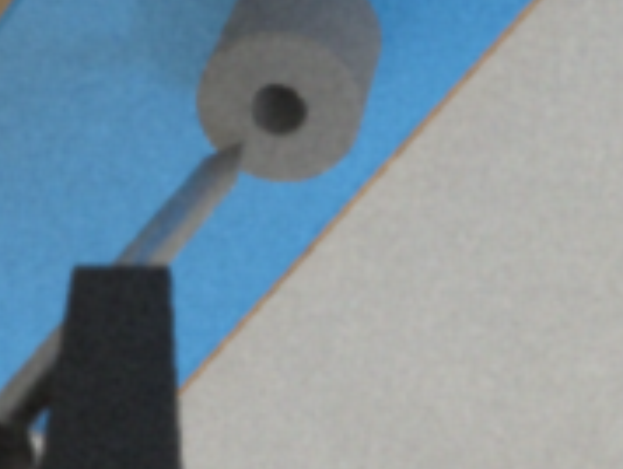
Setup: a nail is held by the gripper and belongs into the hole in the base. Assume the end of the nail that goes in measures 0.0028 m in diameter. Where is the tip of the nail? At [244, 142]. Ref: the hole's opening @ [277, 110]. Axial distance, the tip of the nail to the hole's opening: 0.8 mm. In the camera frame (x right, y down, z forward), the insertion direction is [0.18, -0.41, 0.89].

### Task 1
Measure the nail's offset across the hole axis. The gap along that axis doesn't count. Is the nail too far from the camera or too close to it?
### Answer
Too far from the camera, by 2.8 mm.
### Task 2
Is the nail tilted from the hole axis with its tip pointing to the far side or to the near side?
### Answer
near side
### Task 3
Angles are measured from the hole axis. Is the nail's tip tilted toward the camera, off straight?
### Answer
Yes.
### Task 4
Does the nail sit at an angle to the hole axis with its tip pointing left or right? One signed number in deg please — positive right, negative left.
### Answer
13
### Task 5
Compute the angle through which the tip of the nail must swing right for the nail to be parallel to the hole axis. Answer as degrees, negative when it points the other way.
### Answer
-13
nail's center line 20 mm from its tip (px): [106, 303]
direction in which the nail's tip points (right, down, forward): [0.43, -0.47, 0.77]
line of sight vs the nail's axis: 41°
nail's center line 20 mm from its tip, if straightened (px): [186, 290]
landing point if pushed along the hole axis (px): [246, 137]
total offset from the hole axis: 0.31 cm
